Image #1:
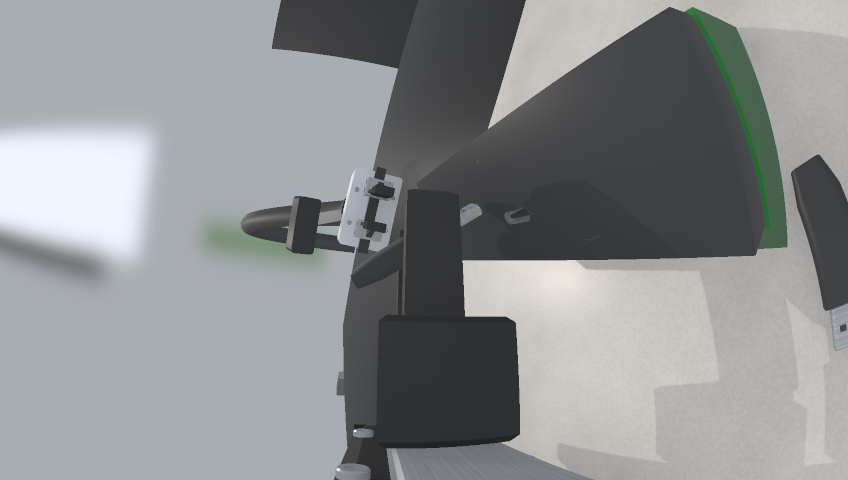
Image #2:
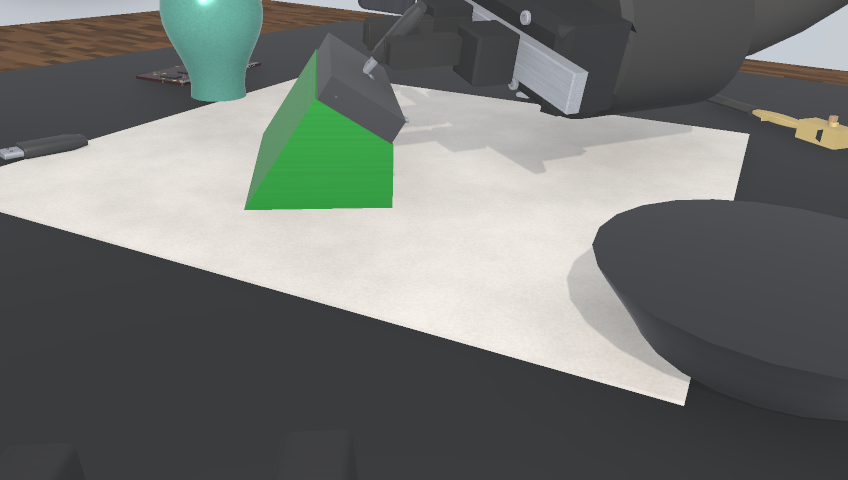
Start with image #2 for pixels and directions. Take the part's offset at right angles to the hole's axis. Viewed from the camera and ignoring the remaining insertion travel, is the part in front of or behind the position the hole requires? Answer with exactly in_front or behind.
in_front
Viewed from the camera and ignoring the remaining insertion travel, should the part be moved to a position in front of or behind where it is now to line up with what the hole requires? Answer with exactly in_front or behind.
behind
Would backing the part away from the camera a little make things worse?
No
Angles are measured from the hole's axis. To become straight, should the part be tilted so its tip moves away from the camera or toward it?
It should be tilted so its tip moves toward the camera.
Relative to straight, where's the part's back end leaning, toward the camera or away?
It's leaning toward the camera.
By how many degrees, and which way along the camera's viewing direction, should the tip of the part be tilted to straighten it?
18° toward the camera
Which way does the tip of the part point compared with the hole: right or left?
Left
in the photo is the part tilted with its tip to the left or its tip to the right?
left
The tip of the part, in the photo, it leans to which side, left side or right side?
left
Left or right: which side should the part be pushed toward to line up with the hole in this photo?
right
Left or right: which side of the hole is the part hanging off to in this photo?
left
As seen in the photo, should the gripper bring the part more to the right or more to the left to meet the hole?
It should bring it more to the right.
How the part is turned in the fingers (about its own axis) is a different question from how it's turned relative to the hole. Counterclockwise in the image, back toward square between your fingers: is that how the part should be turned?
Yes
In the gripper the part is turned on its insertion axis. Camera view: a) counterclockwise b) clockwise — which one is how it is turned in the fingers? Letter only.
b
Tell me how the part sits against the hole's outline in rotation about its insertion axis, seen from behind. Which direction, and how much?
Clockwise, 4 degrees
